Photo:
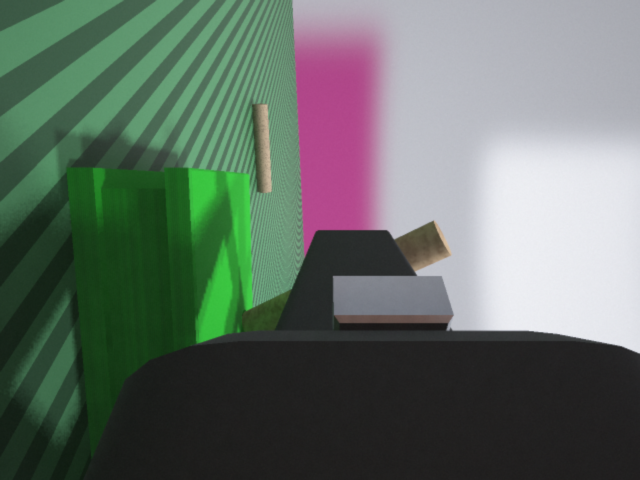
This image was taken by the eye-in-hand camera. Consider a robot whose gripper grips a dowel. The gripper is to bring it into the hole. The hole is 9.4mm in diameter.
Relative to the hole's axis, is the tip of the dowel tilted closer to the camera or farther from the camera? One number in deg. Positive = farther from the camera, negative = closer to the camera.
+27

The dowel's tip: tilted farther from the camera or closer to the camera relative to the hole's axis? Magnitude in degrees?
farther, 27 degrees

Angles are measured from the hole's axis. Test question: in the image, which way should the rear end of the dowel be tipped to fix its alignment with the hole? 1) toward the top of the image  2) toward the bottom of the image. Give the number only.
2

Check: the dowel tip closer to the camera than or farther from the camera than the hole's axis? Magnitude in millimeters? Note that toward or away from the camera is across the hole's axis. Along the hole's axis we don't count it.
closer, 1.5 mm

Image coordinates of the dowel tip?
(252, 325)

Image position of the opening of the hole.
(244, 326)

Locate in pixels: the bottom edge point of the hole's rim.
(243, 343)

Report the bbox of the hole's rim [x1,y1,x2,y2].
[240, 309, 247, 343]

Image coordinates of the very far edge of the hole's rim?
(247, 326)

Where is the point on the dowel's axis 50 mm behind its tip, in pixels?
(419, 248)

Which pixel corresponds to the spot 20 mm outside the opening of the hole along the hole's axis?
(316, 326)

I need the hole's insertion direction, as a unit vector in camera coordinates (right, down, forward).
[-1.00, 0.00, 0.00]

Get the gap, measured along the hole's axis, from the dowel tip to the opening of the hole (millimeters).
2.6 mm

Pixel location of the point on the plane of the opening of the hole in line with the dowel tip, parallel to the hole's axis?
(243, 325)

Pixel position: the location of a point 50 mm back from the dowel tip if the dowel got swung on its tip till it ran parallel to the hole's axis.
(435, 325)

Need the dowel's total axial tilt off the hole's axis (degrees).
33 degrees
